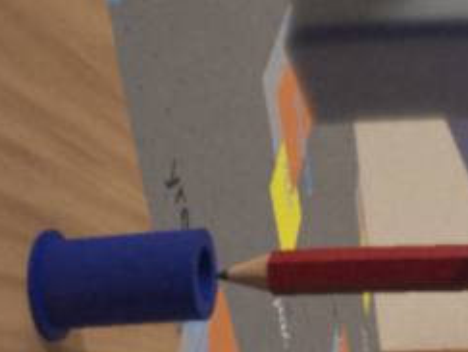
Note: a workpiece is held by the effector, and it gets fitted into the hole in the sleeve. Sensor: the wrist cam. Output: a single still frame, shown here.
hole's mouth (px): (205, 274)
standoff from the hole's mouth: 2 mm
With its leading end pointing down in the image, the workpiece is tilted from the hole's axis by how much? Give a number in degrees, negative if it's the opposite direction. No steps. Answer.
-0.7
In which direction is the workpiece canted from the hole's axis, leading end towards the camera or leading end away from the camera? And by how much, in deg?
away, 4.6°
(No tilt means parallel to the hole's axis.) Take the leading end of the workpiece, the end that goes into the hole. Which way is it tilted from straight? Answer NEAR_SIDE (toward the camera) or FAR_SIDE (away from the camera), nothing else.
FAR_SIDE
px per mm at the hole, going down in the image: 5.8
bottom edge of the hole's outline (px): (206, 302)
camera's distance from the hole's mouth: 18.5 cm
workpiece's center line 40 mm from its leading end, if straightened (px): (444, 265)
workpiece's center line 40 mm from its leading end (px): (443, 268)
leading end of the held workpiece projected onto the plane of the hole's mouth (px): (206, 276)
